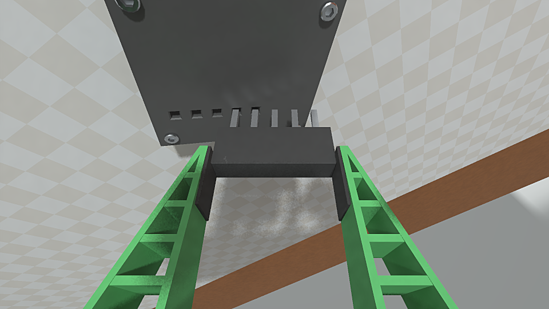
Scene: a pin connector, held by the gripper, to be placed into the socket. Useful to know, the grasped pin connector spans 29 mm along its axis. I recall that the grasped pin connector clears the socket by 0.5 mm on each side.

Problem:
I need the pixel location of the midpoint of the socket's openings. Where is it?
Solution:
[217, 113]
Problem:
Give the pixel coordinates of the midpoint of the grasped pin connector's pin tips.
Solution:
[274, 111]
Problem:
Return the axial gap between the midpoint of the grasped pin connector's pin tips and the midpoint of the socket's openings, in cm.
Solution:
0.4 cm
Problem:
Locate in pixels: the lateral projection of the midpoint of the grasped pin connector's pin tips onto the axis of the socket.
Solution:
[218, 120]
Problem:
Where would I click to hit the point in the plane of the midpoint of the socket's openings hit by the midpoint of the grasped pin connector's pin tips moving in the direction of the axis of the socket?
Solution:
[272, 104]
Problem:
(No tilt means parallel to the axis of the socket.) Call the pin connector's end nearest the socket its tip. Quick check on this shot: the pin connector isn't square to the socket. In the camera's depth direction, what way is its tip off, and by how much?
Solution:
Away from the camera, 2°
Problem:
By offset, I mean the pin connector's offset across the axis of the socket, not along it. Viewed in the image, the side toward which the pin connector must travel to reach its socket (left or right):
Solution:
Left
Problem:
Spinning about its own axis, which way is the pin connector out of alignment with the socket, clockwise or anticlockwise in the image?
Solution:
It's out anticlockwise.
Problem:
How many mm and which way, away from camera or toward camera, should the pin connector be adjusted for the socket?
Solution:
2 mm toward the camera.
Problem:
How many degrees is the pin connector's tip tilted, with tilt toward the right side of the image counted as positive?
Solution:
14°
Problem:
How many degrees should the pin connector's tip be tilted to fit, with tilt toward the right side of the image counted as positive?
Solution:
-14°
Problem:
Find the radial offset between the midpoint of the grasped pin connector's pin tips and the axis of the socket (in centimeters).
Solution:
2.3 cm
